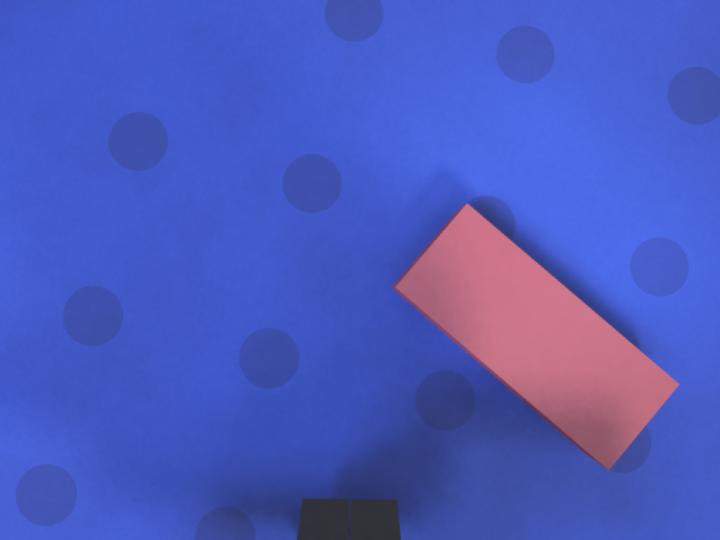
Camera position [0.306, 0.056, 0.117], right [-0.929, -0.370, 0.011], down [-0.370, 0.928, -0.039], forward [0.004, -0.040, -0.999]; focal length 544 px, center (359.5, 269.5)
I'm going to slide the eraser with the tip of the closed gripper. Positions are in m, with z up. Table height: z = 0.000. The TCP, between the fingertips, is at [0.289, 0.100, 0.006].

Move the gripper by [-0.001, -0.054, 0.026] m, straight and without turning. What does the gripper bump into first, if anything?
Nothing

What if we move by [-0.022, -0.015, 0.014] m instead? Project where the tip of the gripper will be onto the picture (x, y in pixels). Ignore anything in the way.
[498, 527]
